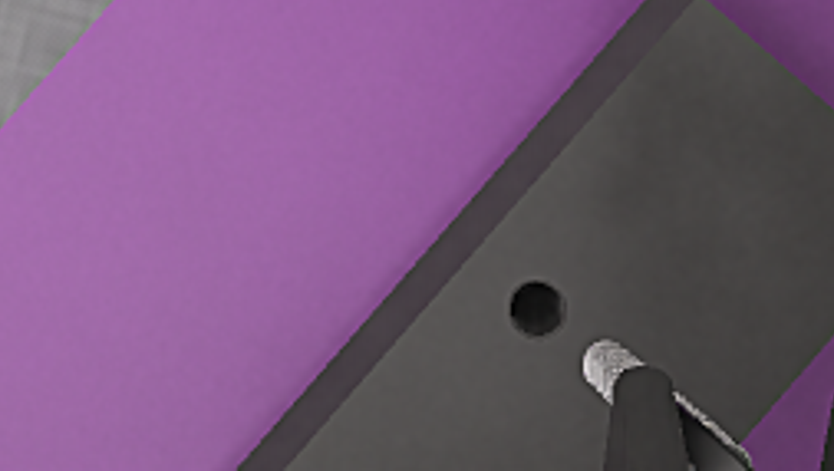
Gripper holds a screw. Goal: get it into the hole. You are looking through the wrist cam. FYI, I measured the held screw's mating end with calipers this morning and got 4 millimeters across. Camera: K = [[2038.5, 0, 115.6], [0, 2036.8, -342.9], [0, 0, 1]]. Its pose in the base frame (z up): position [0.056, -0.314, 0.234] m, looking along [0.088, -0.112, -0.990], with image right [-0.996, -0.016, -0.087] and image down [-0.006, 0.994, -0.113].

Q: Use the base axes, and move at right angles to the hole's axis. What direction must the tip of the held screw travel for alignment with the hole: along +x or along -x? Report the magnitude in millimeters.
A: +x, 1.5 mm
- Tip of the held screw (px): [605, 364]
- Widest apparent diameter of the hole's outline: 54 px
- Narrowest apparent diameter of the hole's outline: 52 px
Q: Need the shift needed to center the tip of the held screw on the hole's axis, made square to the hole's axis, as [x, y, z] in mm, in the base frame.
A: [1.5, 2.5, 0.0]
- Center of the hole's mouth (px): [537, 309]
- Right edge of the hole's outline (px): [564, 310]
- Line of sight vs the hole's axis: 13°
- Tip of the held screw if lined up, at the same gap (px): [587, 396]
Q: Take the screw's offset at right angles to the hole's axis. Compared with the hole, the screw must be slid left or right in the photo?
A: Left
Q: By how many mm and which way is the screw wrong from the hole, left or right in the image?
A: 1.5 mm right
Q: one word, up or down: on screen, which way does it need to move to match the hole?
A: down
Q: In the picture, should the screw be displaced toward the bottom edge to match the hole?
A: Yes
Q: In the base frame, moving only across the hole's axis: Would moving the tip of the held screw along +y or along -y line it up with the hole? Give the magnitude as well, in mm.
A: +y, 2.5 mm
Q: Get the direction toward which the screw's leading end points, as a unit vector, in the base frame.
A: [0.11, 0.00, -0.99]
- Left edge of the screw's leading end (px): [582, 364]
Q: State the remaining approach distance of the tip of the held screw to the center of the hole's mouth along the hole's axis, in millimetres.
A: Can't tell exactly from nearly end-on: about 27 to 50 mm. A look from the side would help.
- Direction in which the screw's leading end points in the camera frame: [-0.02, 0.11, 0.99]
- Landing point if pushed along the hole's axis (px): [552, 283]
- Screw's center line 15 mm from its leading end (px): [658, 412]
